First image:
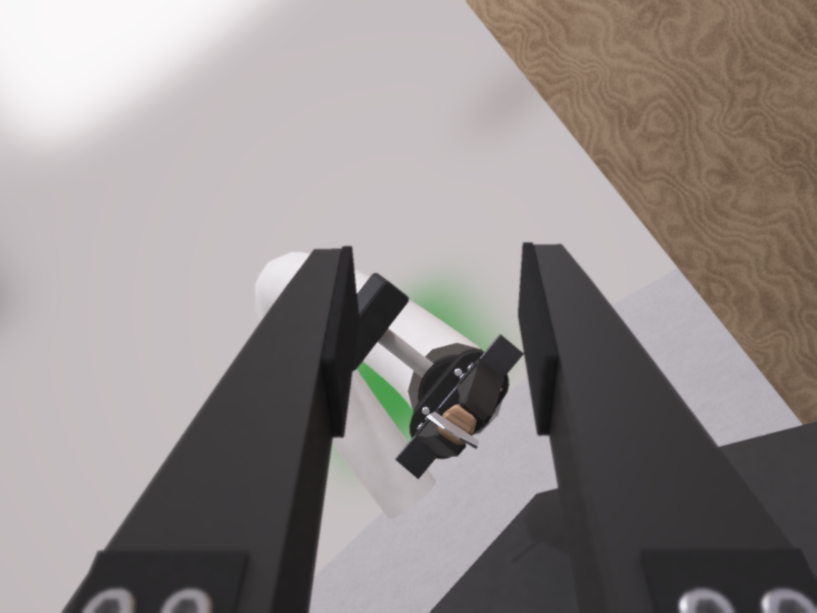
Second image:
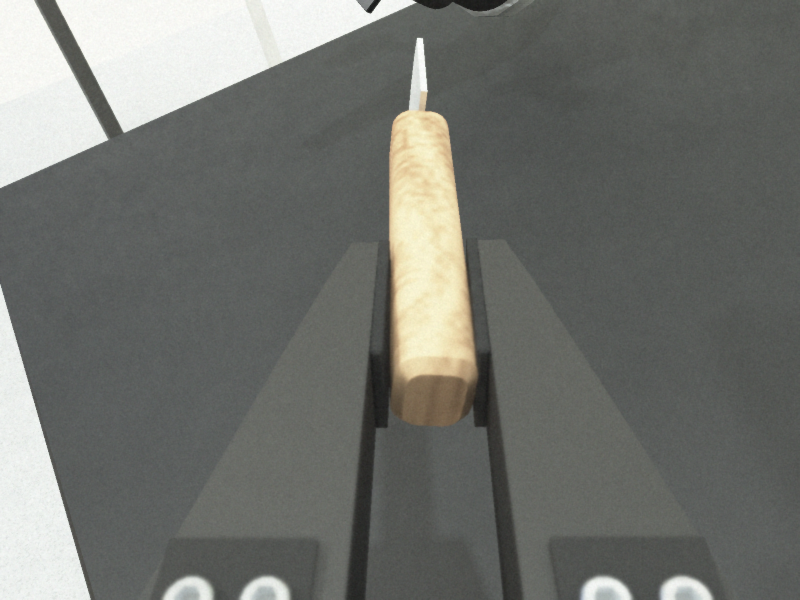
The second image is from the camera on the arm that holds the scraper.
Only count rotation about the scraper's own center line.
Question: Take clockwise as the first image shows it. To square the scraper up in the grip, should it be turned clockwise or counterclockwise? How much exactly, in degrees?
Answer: 7.6° clockwise
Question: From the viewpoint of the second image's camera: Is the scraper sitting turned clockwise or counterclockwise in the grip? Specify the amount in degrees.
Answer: 7.6° clockwise
